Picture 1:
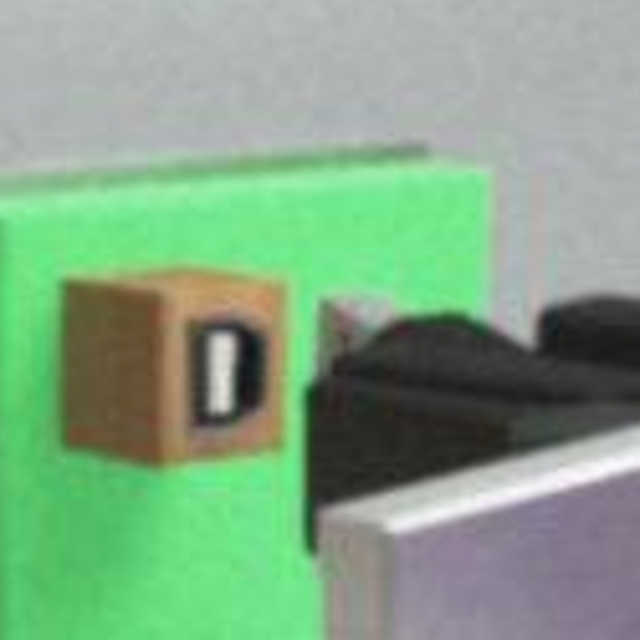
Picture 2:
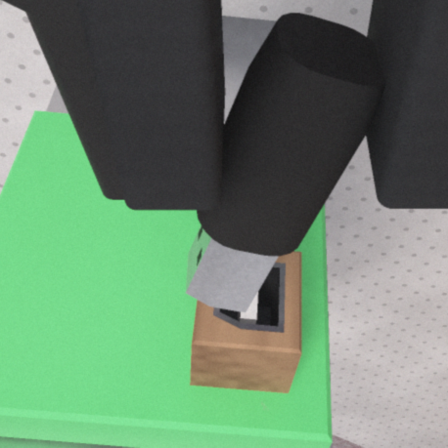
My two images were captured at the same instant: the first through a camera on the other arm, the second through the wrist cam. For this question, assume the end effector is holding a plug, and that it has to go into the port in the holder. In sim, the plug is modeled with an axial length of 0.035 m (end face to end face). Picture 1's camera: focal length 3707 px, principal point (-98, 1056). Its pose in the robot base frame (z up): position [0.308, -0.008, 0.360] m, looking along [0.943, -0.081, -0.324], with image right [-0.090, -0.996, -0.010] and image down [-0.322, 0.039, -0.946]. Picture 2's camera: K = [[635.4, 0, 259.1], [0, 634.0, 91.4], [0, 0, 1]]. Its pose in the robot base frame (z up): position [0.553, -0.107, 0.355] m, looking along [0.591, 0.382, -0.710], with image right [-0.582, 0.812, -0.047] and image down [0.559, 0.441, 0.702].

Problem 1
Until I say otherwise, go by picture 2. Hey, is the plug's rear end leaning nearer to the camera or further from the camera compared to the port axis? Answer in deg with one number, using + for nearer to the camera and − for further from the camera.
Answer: -10
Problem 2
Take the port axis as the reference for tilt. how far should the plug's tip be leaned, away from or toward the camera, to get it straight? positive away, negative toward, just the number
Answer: +10°
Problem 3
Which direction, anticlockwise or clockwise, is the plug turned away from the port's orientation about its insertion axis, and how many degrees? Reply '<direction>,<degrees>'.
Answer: anticlockwise,3
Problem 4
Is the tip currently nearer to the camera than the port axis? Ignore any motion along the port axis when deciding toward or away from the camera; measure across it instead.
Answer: Yes
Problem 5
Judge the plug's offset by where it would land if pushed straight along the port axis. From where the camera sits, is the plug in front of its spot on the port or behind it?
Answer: in front
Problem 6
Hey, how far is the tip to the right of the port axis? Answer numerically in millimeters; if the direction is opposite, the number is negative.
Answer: -4.6
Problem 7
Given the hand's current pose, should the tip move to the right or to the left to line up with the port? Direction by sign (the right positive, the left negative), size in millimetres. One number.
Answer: +4.6
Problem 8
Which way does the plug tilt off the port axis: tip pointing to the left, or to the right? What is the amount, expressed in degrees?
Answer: Left, 14°
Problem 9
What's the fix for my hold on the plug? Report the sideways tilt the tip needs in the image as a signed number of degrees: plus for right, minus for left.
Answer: 14°
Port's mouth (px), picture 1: (227, 374)
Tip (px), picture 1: (352, 336)
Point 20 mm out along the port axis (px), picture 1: (388, 402)
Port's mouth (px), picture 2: (250, 293)
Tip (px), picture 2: (215, 279)
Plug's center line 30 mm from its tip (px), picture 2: (311, 90)
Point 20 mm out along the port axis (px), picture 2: (264, 209)
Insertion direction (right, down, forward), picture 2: [-0.09, 0.71, 0.70]
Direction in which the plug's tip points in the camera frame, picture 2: [-0.34, 0.76, 0.56]
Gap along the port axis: 10.2 mm
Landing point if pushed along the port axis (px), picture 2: (212, 317)
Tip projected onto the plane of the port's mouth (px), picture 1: (271, 323)
